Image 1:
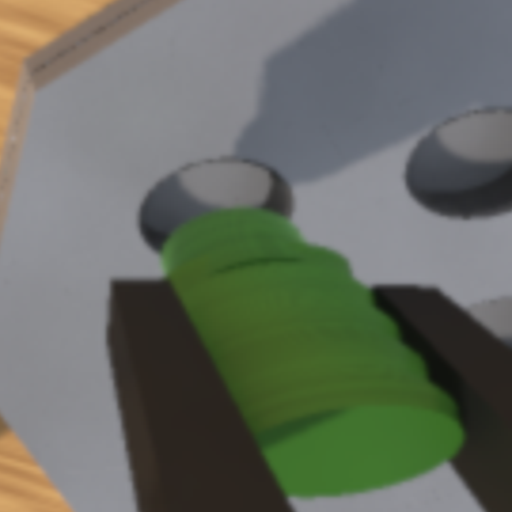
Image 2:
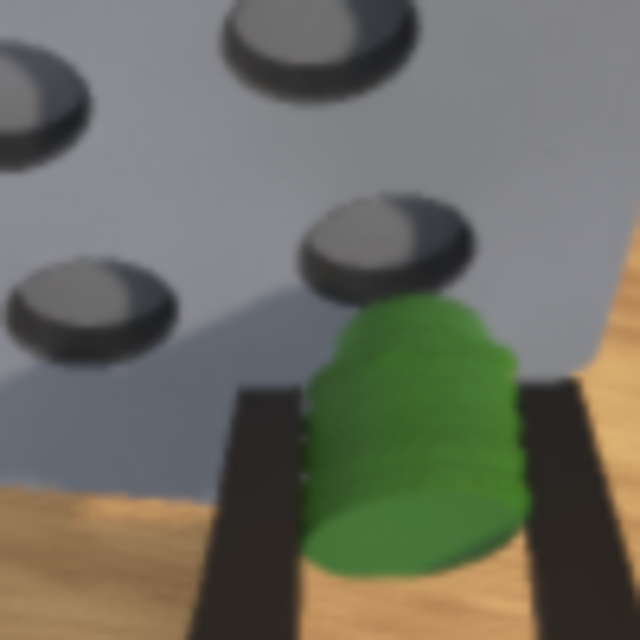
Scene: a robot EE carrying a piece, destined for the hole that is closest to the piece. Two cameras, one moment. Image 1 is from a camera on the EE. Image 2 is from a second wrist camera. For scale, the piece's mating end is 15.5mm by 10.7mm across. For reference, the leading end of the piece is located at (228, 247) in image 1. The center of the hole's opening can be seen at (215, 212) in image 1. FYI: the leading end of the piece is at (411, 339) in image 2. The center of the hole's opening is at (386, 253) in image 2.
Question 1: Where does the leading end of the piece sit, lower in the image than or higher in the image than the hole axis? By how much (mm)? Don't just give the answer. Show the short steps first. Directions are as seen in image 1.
Tip at (228, 247), hole at (215, 212)
Gap along the axis ≈ 12.4 mm
Pushed straight in, it lands at (198, 201)
Its miss has a component of 11.3 px toward the top of the picture
Scale that way ≈ 7.51 px/mm
Offset = 11.3 / 7.51 = 1.5 mm
=> higher, 1.5 mm
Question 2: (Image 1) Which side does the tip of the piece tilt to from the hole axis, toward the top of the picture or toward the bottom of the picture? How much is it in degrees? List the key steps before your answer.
Tip at (228, 247)
30 mm back along its center line: (339, 444)
If it were straight, that would be at (337, 415)
The difference has a component of 30.2 px toward the bottom of the picture
At about 10.45 px/mm, that's 30.2 / 10.45 = 2.9 mm
Its rear end leans asin(2.9 / 30) = 6° that way, so its tip points toward the top of the picture
=> up, 6°
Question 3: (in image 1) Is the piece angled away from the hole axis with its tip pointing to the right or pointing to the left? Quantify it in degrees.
left, 1°
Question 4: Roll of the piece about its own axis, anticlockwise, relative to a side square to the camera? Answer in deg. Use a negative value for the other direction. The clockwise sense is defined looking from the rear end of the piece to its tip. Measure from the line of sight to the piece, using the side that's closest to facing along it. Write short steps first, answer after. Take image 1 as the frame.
Across its tip, its midline runs from (162, 257) to (294, 237)
Square to the camera, that would run from (169, 276) to (289, 218)
So it's rolled about 20° clockwise
=> -20
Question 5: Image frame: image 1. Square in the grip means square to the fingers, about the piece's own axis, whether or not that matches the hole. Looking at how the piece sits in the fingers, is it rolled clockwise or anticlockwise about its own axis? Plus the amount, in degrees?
anticlockwise, 11°
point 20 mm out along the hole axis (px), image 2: (390, 377)
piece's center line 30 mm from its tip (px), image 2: (412, 530)
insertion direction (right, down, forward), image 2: [-0.05, -0.72, 0.69]
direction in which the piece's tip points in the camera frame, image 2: [-0.03, -0.65, 0.76]
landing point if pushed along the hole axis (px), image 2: (408, 265)
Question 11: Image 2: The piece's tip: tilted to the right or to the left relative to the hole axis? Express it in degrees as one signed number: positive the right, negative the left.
+1
